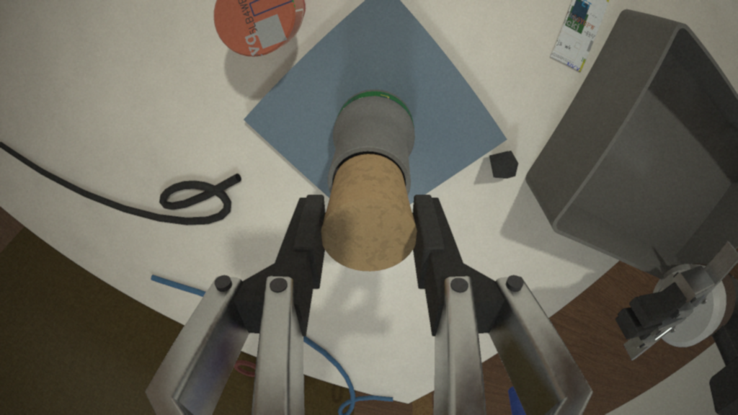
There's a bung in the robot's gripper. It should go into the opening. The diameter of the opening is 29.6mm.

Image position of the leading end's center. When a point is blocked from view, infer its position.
(369, 185)

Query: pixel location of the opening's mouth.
(368, 184)

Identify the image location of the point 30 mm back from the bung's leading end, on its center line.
(369, 234)

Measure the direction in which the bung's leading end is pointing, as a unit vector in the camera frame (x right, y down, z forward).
[0.00, -0.59, 0.81]

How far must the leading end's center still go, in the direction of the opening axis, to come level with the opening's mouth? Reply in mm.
0.9 mm

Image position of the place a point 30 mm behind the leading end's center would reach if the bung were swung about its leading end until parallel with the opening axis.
(363, 234)

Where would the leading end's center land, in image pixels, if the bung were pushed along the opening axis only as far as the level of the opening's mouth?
(369, 184)

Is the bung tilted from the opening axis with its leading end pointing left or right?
left

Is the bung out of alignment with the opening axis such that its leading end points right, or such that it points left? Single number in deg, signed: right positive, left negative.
-3
